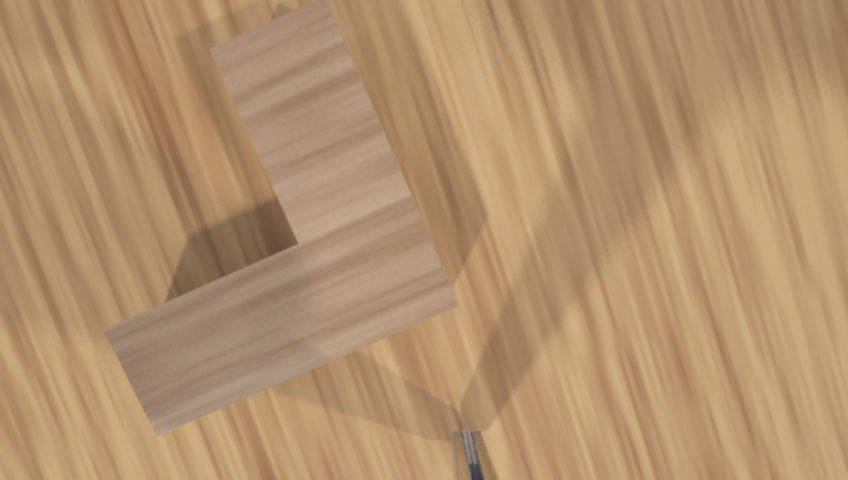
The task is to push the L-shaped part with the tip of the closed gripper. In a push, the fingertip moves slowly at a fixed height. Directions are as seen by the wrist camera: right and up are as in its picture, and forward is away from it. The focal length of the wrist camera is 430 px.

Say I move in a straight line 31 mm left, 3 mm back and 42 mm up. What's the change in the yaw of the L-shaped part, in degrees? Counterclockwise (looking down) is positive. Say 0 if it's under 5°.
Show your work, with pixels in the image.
The push goes from (466, 443) to (345, 286).
In the image, it goes mostly up.
The center of mass is at (305, 241). Projected to the push's height, it's at (312, 240).
The push's line passes through the center of mass.
Pushing up, through the center of mass, slides it with almost no turn.
Answer: 0
